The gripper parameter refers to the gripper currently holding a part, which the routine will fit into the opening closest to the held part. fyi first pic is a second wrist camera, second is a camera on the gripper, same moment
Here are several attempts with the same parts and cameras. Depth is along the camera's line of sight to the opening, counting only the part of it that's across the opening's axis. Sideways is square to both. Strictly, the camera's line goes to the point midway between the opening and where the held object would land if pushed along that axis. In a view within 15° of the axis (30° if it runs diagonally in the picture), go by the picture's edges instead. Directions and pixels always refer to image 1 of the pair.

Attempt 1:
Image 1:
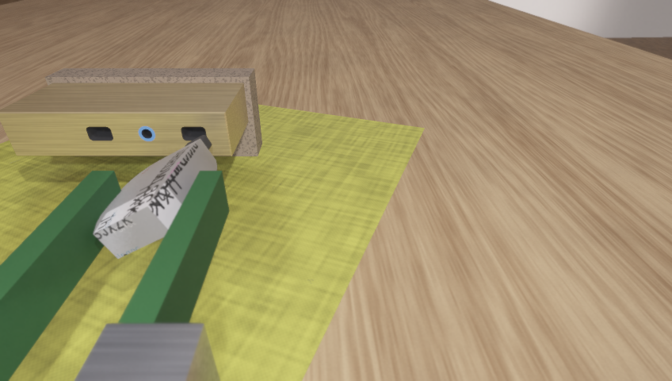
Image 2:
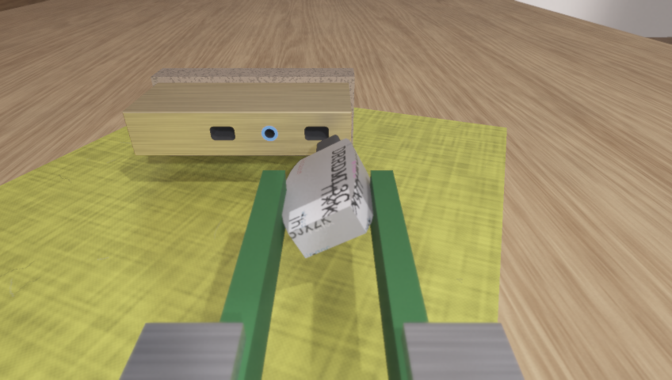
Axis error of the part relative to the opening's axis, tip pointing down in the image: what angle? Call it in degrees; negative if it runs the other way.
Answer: 3

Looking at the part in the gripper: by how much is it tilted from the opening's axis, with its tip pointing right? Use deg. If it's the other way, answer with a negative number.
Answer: 0
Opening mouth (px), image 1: x=193, y=133
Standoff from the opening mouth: 10.4 mm

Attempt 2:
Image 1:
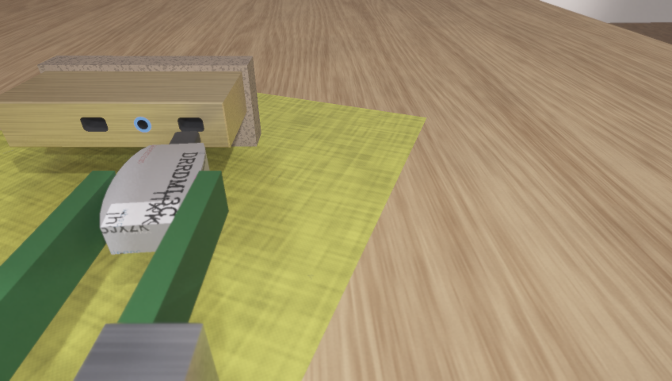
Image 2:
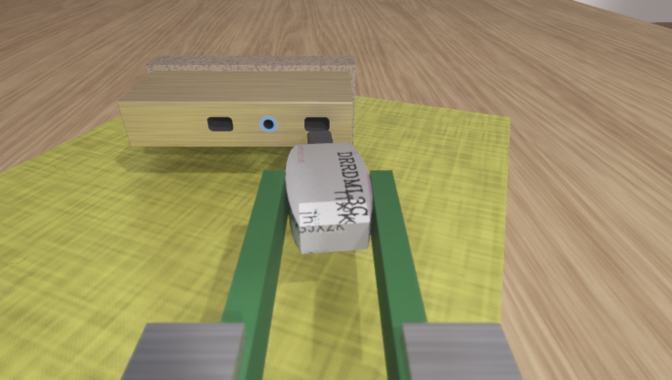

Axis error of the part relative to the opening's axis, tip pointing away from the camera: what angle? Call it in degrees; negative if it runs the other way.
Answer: 4

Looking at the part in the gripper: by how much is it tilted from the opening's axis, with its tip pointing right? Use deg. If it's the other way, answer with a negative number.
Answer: -4
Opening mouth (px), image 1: x=190, y=124
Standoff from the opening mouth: 8.7 mm
